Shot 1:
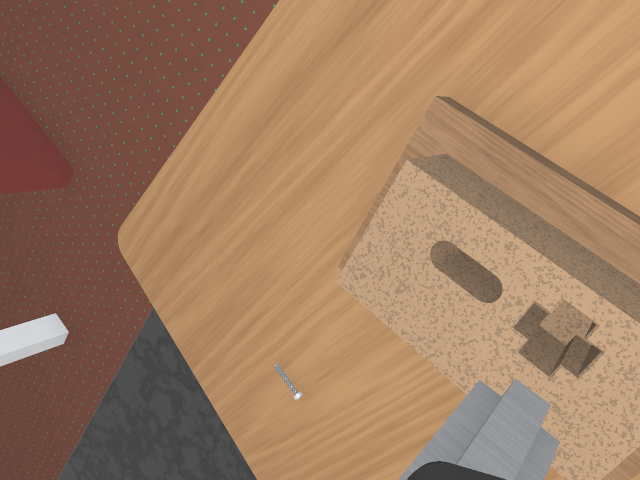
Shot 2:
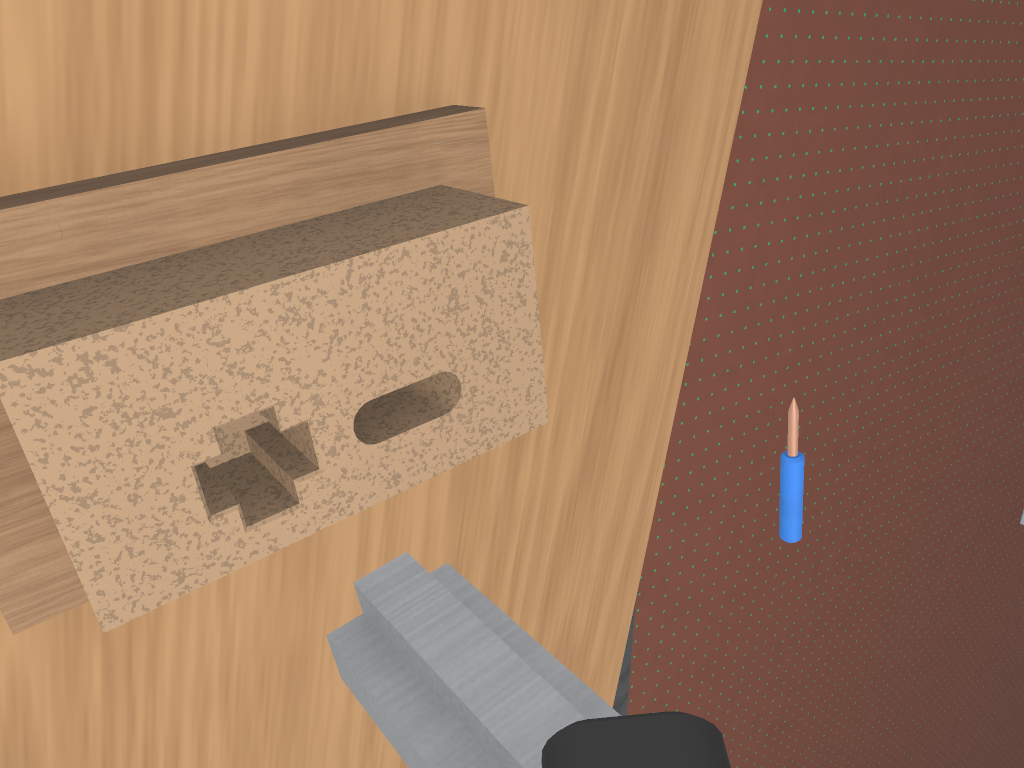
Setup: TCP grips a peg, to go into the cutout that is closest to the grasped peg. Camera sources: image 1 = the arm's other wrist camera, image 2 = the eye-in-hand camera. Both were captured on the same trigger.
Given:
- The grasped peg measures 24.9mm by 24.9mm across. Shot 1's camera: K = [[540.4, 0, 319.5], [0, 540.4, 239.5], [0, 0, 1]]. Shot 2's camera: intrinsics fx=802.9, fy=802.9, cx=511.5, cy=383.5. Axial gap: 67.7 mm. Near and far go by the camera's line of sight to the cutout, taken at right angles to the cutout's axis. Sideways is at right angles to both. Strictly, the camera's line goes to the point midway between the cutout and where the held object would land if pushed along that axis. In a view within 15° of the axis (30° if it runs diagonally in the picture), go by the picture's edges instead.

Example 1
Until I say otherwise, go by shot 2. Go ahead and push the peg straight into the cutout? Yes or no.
No. Twist the peg 3° clockwise, as seen from its tail end. Then slide it straight in.
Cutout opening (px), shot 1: (555, 340)
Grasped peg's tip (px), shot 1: (508, 422)
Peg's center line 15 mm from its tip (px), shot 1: (491, 449)
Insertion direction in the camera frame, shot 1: [0.56, -0.18, 0.81]
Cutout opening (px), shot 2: (261, 469)
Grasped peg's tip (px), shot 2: (395, 619)
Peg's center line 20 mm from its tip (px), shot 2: (456, 684)
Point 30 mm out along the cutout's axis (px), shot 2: (312, 523)
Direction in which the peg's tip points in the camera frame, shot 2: [-0.60, -0.31, 0.74]
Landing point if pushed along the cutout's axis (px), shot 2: (258, 472)
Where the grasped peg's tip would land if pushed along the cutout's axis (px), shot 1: (557, 340)
